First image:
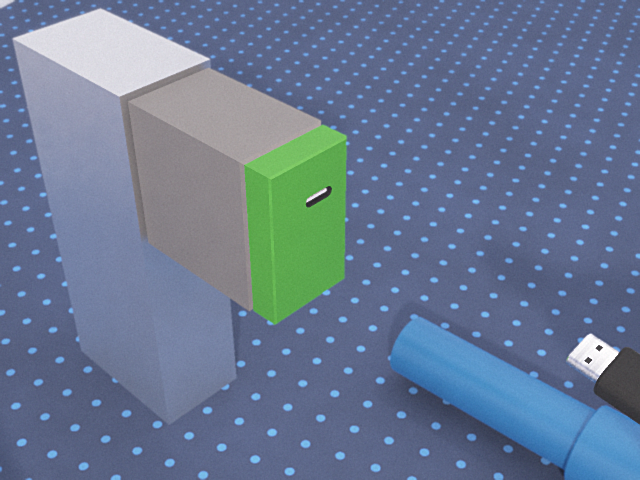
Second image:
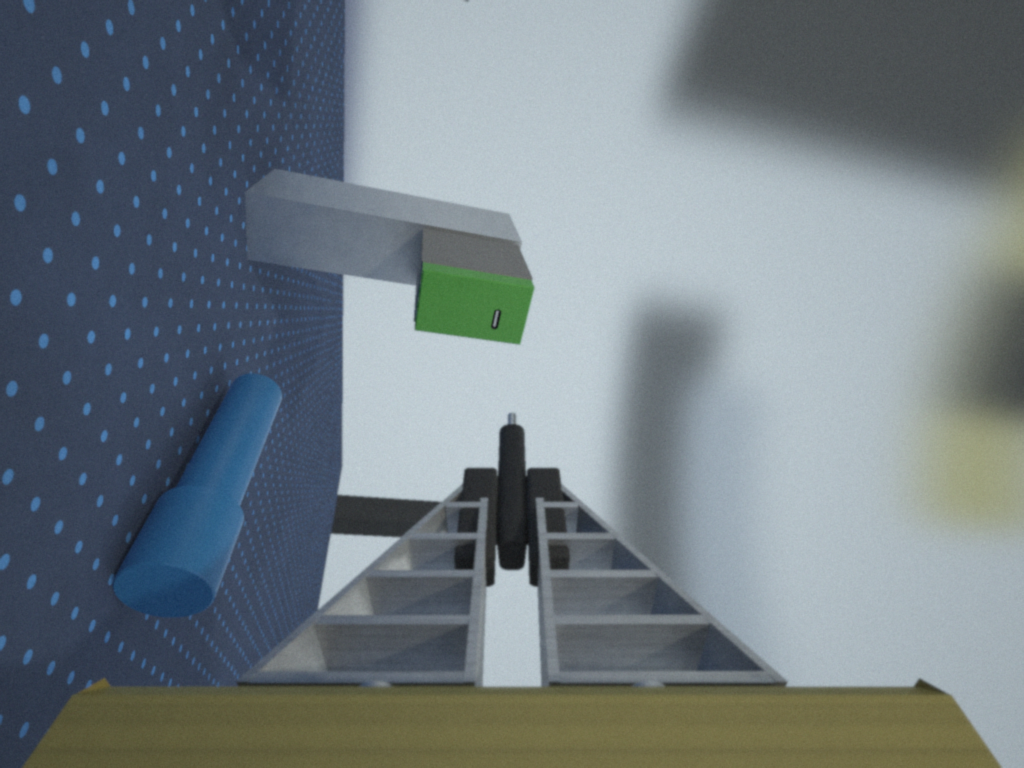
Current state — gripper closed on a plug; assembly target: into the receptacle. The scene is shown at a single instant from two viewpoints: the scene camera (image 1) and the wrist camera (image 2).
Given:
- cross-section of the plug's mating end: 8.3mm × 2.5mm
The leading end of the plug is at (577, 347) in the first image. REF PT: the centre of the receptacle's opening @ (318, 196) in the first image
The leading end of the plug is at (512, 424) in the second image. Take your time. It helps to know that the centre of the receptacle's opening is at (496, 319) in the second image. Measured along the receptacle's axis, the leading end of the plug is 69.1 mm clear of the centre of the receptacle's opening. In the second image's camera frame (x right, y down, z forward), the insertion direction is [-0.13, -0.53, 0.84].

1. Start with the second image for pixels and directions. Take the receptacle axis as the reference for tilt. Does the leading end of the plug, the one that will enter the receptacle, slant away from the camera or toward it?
away

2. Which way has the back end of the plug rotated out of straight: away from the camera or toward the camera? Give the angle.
Toward the camera, 3°

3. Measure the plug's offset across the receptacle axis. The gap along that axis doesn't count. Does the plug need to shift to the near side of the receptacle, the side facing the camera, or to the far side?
far

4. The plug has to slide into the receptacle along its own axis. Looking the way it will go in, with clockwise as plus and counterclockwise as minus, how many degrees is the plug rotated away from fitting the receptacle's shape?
-12°

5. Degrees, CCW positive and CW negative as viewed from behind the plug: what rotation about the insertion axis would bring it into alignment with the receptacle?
-12°

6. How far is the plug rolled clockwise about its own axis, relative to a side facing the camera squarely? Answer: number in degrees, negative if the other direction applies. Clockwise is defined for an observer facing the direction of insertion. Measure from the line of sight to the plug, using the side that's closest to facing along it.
0
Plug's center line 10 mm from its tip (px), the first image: (623, 378)
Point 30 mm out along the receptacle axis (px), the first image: (419, 250)
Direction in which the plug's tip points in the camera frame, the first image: [-0.72, -0.51, 0.47]
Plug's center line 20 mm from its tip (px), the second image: (512, 471)
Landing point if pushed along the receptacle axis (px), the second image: (489, 318)
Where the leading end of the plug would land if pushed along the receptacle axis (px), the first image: (318, 206)
